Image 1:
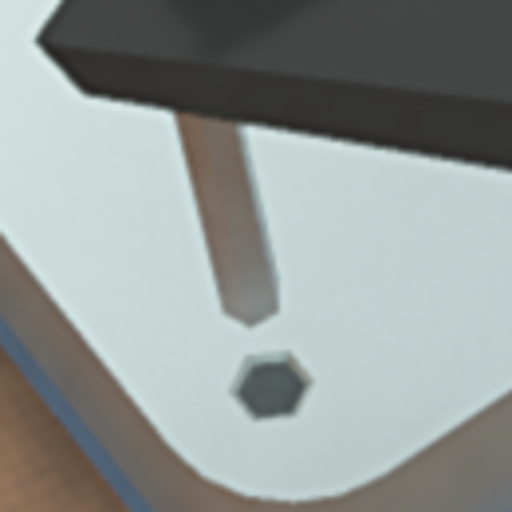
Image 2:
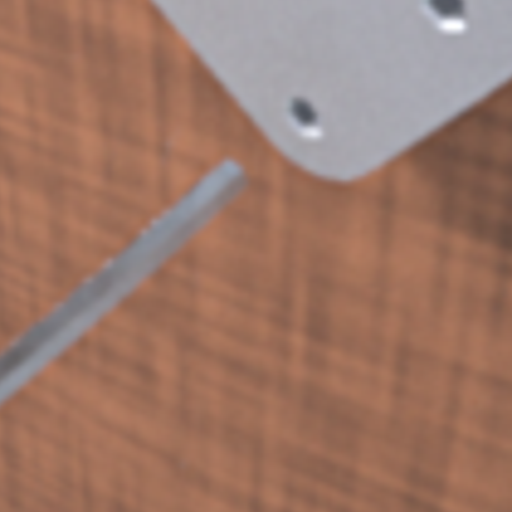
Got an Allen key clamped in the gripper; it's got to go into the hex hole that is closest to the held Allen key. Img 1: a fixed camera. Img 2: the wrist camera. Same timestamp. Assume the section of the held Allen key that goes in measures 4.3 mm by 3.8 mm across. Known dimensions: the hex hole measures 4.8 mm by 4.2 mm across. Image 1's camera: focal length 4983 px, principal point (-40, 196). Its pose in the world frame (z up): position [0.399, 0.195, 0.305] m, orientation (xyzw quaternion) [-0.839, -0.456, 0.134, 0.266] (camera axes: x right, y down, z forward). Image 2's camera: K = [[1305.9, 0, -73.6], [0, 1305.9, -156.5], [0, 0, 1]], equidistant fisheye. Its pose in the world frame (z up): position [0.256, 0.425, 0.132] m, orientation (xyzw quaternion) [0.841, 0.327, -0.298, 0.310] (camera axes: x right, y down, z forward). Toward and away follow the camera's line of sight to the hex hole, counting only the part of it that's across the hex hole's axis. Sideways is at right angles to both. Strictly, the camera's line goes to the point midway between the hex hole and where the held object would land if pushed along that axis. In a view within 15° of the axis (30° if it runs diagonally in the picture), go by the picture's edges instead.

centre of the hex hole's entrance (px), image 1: (271, 386)
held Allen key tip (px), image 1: (251, 300)
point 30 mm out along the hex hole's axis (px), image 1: (240, 168)
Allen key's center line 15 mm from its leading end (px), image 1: (228, 200)
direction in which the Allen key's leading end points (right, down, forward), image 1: [0.15, 0.44, 0.88]
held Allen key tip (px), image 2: (234, 172)
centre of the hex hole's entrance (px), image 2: (302, 116)
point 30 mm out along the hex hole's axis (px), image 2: (130, 267)
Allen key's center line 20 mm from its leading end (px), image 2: (112, 282)
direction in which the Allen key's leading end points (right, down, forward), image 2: [0.75, -0.47, 0.47]
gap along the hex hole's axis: 12 mm
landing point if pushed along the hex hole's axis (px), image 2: (299, 115)
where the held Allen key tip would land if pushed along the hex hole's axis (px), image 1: (264, 384)
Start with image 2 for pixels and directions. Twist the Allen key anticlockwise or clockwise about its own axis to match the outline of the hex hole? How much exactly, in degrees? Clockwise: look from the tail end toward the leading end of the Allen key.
23.9° clockwise
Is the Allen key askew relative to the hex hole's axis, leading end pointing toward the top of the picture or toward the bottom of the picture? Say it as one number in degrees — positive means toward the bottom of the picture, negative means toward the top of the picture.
-1.2
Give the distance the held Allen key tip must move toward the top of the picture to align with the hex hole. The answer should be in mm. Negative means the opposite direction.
0
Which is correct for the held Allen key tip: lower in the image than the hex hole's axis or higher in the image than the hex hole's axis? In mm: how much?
0 mm
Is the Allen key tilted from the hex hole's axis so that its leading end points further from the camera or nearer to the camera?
nearer
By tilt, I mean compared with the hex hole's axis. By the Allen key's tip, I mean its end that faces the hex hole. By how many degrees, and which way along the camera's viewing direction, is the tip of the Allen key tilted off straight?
3.2° toward the camera
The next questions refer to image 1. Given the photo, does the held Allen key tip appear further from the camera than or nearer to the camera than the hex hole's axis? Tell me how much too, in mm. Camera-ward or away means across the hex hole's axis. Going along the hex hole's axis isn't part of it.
0 mm
